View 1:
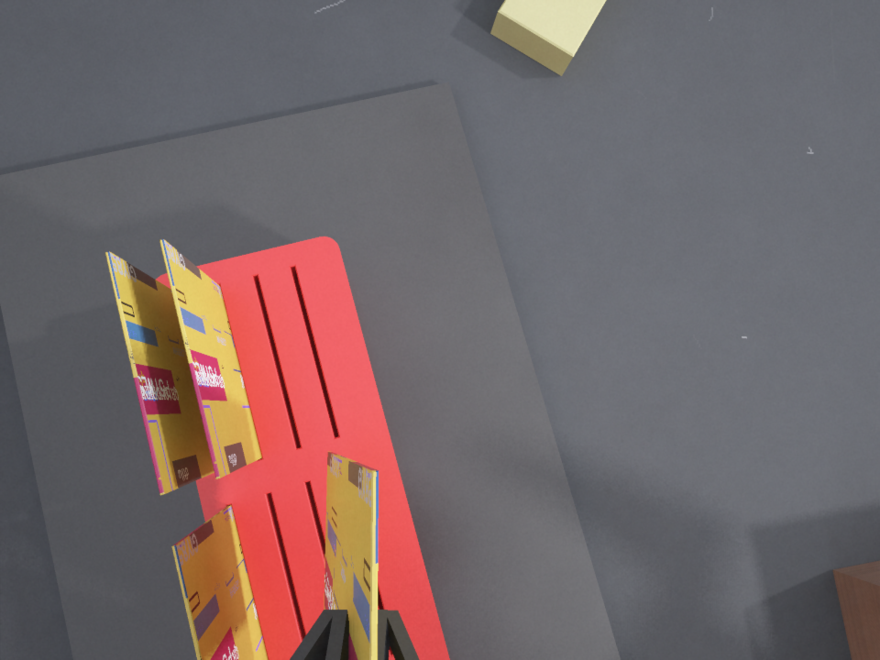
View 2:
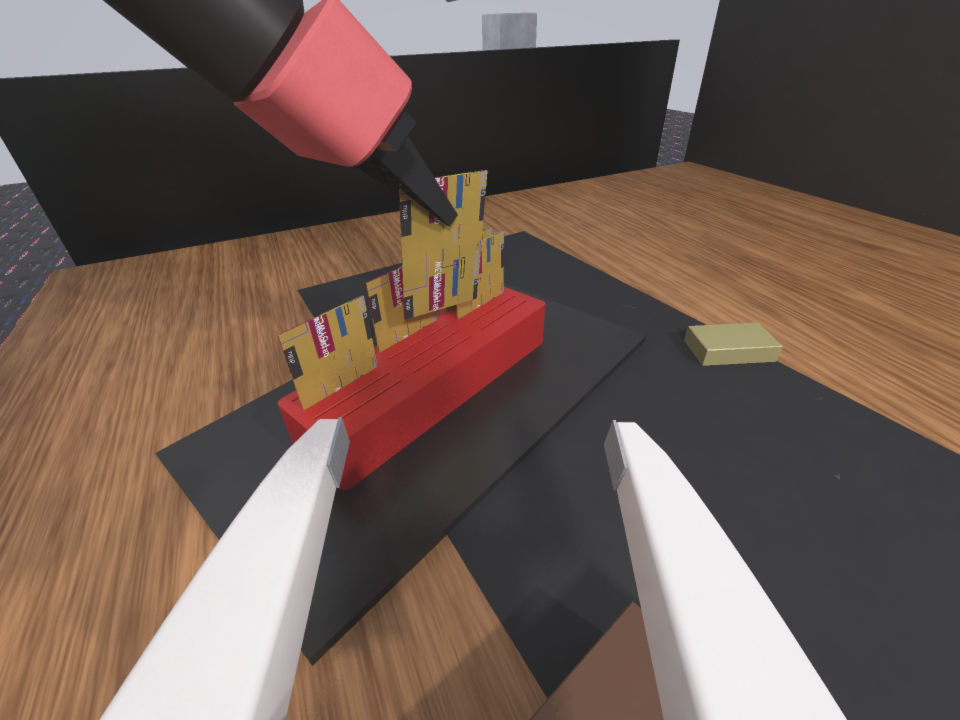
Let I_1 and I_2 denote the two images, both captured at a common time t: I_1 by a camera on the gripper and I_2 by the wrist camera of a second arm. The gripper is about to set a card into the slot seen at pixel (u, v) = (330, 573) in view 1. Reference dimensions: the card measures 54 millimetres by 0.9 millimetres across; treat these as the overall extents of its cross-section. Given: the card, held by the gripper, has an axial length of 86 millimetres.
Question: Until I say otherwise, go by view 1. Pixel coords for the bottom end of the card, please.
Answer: [326, 561]
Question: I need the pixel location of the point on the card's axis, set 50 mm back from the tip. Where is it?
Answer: [344, 619]
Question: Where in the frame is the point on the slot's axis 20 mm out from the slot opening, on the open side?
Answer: [325, 594]
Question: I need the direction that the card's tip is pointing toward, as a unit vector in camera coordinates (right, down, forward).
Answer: [-0.23, 0.18, 0.96]
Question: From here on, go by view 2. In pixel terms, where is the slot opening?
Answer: [431, 346]
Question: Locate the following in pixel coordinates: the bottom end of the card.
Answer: [441, 308]
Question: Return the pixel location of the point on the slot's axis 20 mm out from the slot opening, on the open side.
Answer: [429, 321]
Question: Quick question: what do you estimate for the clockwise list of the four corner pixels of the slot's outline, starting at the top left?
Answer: [401, 364], [457, 330], [458, 330], [403, 365]
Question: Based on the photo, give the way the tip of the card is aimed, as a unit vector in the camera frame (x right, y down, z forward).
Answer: [-0.07, 0.76, 0.65]
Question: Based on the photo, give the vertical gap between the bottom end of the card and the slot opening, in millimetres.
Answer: 27 mm
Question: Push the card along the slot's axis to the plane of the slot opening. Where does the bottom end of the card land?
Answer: [444, 342]
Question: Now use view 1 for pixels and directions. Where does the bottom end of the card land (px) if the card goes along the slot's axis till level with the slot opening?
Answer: [332, 538]
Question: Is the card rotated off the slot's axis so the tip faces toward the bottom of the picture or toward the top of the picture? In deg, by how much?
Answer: down, 2°
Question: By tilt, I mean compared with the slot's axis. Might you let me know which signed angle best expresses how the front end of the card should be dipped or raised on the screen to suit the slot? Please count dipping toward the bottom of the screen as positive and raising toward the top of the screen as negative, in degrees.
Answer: -2°
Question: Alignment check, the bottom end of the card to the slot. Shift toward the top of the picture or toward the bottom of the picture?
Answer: down
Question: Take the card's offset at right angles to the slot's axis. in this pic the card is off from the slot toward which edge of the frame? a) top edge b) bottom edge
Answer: a
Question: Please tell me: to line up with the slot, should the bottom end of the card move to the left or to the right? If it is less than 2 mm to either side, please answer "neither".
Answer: neither
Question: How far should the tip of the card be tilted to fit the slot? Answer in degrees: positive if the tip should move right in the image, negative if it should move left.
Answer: +7°
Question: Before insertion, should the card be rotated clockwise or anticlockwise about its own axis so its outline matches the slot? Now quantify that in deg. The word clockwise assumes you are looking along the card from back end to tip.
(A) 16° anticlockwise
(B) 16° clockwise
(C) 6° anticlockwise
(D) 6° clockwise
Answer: A
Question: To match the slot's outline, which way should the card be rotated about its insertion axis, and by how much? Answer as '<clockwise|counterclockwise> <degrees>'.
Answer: counterclockwise 16
